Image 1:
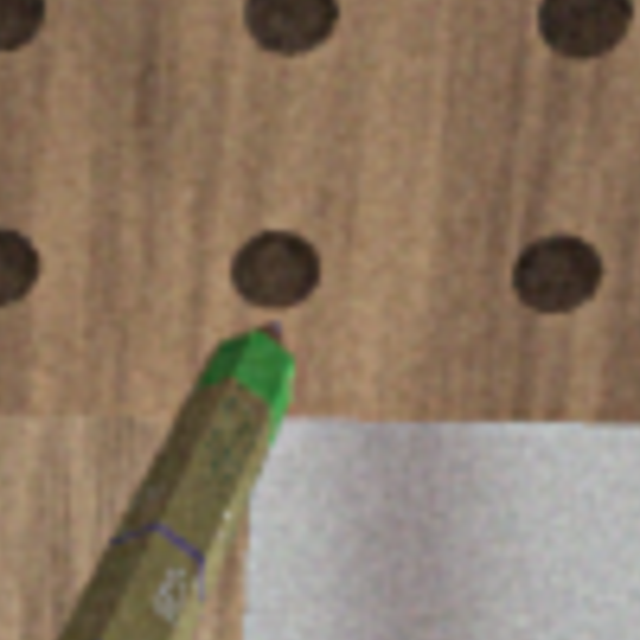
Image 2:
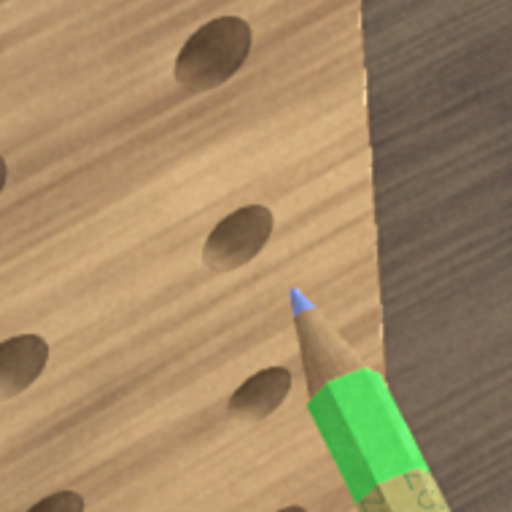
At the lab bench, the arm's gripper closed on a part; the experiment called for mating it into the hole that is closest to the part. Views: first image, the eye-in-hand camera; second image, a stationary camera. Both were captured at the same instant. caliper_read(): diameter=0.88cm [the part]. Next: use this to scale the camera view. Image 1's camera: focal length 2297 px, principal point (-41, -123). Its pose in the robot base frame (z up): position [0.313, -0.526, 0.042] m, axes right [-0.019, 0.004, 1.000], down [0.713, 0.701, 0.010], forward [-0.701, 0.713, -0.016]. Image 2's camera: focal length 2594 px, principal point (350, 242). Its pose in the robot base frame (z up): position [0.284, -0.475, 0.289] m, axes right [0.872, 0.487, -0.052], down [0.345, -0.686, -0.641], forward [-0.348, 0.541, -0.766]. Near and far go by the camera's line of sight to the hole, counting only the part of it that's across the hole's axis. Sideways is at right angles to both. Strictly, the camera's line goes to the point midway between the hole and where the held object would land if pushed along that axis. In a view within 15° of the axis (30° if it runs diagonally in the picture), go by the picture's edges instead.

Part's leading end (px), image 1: (275, 324)
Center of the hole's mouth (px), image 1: (275, 270)
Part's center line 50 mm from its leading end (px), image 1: (170, 544)
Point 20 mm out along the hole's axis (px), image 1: (298, 375)
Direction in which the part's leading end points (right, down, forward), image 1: [0.30, -0.17, 0.94]
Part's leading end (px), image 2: (292, 290)
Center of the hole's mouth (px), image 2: (237, 239)
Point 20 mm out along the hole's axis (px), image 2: (342, 353)
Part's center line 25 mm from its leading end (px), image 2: (392, 488)
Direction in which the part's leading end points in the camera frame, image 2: [-0.43, -0.83, 0.36]
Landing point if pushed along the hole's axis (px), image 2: (246, 240)
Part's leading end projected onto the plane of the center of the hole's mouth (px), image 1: (265, 279)
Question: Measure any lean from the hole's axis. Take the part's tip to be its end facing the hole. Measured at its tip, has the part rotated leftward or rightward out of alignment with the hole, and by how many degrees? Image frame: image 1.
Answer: Rightward, 14°
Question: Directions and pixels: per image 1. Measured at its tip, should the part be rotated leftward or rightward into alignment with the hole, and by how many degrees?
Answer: Leftward, 14°
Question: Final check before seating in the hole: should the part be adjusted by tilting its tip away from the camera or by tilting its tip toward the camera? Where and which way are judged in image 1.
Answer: It should be adjusted by tilting its tip 13° toward the camera.
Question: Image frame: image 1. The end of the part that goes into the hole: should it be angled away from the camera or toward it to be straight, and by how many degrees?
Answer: Toward the camera, 13°
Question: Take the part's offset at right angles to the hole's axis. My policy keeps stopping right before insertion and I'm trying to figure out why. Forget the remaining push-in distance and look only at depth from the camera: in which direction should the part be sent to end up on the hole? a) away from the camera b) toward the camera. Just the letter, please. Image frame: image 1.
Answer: b
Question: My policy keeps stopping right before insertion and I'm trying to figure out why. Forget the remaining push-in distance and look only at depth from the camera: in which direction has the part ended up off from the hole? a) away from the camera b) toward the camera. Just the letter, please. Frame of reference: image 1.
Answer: a
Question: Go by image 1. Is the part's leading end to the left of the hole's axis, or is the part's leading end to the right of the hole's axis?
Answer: Left
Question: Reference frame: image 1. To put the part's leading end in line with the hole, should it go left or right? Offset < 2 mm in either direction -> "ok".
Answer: ok
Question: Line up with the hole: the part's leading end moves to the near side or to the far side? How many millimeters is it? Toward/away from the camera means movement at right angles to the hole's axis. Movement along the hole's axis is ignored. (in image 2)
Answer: Near side, 1.3 mm
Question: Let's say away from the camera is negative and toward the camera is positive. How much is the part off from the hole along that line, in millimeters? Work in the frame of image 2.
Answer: -1.3 mm
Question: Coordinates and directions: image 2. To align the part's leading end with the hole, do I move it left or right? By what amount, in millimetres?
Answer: Left, 0.7 mm
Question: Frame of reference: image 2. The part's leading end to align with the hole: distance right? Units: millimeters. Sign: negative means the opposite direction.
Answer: -0.7
